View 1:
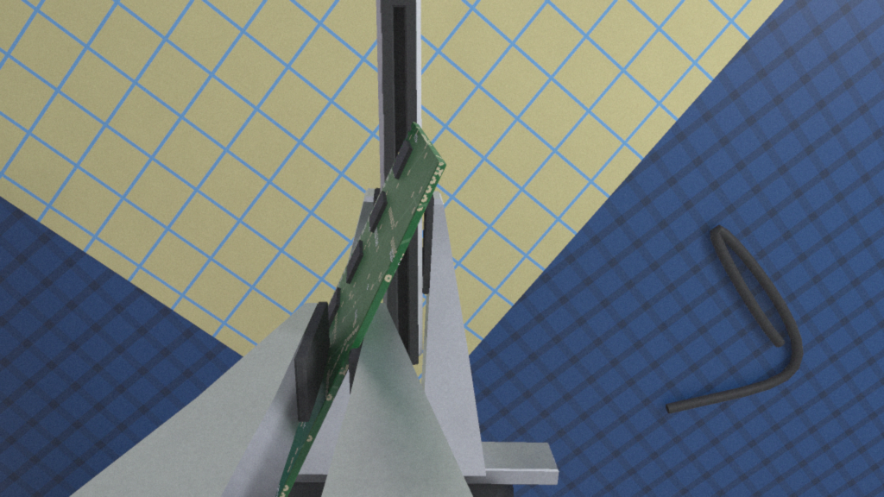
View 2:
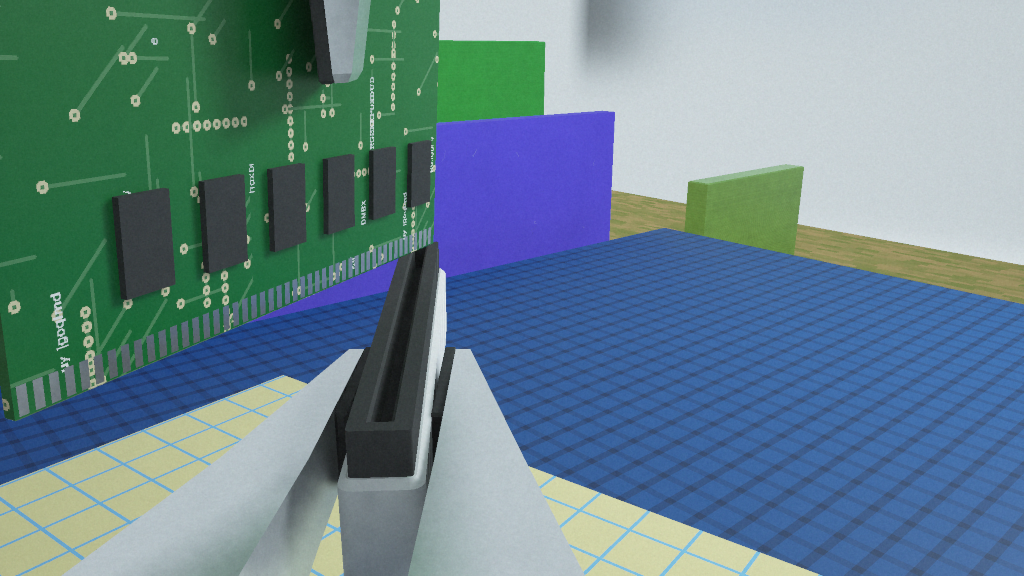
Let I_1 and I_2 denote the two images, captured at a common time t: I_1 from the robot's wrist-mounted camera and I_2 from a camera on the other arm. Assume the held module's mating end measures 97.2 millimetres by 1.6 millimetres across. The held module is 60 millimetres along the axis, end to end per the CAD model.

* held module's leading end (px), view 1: (340, 284)
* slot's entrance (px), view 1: (401, 194)
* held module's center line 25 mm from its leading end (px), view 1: (338, 320)
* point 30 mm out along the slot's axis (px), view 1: (402, 222)
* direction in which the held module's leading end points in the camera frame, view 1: [-0.12, -0.29, 0.95]
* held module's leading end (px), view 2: (289, 303)
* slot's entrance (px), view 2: (406, 306)
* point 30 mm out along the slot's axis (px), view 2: (400, 151)
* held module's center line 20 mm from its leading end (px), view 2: (285, 180)
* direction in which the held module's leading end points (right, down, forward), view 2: [-0.05, 0.96, 0.29]
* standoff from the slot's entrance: 8.6 mm
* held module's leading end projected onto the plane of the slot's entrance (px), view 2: (293, 352)
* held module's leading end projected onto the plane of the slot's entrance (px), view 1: (342, 274)

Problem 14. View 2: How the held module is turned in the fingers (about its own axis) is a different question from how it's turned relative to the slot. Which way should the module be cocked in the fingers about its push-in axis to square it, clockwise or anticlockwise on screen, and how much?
anticlockwise, 25.6°

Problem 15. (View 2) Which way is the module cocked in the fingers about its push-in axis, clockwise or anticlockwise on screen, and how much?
clockwise, 25.6°

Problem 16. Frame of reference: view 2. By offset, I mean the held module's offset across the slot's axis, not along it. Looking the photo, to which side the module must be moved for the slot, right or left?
Right

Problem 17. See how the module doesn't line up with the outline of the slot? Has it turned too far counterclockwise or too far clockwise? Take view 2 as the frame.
clockwise

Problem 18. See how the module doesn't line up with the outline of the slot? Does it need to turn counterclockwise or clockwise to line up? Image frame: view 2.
counterclockwise

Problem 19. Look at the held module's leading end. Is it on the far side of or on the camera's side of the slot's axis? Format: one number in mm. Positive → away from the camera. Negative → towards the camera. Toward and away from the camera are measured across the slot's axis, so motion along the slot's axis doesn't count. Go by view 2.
-20.4

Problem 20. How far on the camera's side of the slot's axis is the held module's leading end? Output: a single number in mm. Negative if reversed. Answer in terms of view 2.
20.4

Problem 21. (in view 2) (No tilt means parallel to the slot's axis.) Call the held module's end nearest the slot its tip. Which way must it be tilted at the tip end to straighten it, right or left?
right

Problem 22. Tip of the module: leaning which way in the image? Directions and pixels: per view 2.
Left

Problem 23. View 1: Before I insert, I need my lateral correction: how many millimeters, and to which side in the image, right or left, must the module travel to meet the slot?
13.6 mm, right

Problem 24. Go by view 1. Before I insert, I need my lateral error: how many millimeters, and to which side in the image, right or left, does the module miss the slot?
13.6 mm, left
